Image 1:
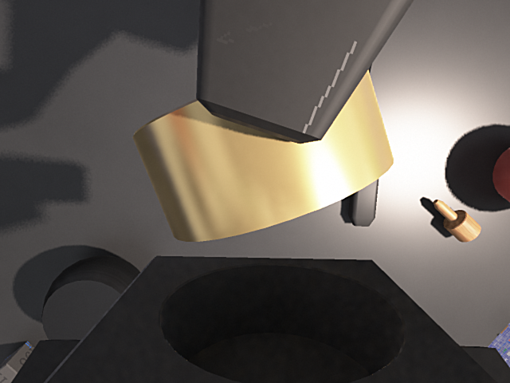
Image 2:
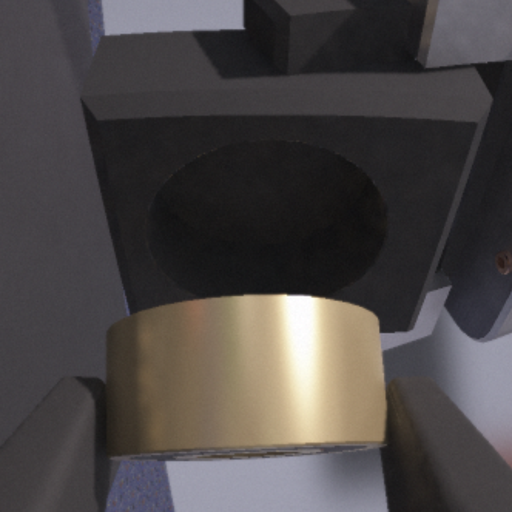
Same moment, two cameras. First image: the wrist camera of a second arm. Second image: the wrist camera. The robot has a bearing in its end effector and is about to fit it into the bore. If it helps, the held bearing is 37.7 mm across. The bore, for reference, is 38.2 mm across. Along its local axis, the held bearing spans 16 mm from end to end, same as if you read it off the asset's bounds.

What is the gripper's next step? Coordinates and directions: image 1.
Tilt the bearing's tail end 21 deg right and 4 deg to the far side, pivoting on its leading end. Move the bearing 0.001 m right and 0.004 m to the near side. Then slide it straight in.
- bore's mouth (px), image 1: [279, 304]
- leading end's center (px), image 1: [278, 191]
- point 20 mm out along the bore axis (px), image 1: [283, 185]
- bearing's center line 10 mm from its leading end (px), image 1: [259, 135]
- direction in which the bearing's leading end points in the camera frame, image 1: [0.34, 0.93, 0.16]
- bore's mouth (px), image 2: [267, 238]
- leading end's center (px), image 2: [242, 336]
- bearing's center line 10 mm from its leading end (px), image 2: [246, 407]
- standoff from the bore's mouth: 0.018 m
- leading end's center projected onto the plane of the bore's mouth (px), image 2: [240, 239]
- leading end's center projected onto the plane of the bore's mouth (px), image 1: [275, 293]
